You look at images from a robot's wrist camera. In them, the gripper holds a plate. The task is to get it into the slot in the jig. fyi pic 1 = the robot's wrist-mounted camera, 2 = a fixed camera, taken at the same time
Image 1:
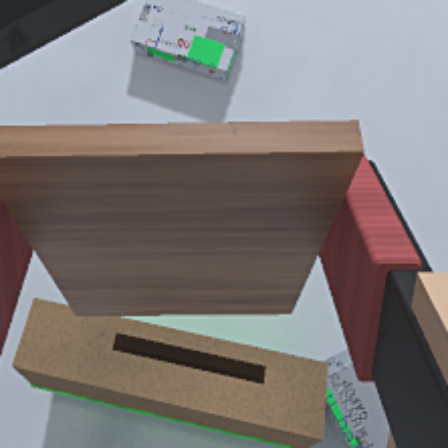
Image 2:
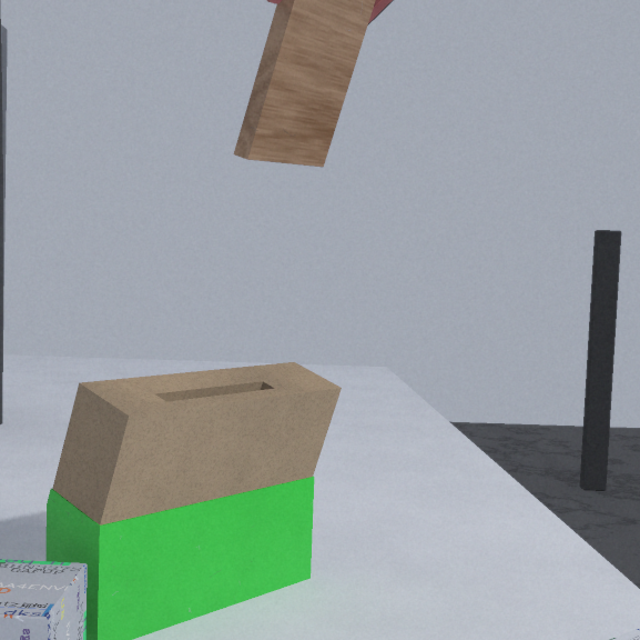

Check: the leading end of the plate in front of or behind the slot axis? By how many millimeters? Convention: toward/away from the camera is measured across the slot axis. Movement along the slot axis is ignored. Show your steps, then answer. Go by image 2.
Tip at (281, 161), slot at (217, 391)
Gap along the axis ≈ 86.6 mm
Pushed straight in, it lands at (215, 387)
Its miss has a component of 3.3 px away from the viewer
Scale that way ≈ 0.9 px/mm
Offset = 3.3 / 0.9 = 3.7 mm
So: Behind, 3.7 mm
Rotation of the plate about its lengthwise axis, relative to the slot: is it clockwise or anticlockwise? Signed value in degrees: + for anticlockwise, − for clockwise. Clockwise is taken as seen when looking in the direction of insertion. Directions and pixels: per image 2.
+12
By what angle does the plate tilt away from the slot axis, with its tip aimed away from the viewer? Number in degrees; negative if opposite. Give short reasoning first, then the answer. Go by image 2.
If it were straight, the plate would be seen about 83° from end-on
It's seen about 84° from end-on
Its tail end leans 84 - 83 = 1° away from the viewer, so its tip points toward the viewer
So: -1
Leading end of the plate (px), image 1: (183, 304)
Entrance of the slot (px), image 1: (188, 357)
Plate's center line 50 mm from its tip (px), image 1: (177, 242)
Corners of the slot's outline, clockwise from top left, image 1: (116, 332), (266, 366), (264, 384), (111, 349)
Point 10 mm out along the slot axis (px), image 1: (188, 352)
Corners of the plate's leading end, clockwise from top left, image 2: (233, 154), (310, 162), (323, 167), (247, 159)
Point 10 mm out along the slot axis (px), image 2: (224, 366)
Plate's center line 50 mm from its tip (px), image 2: (324, 17)
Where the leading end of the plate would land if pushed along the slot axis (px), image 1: (181, 365)
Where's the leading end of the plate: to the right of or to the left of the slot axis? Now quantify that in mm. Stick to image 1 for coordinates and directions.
Left, 2.8 mm
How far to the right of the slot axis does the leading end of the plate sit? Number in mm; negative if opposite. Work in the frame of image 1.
-2.8
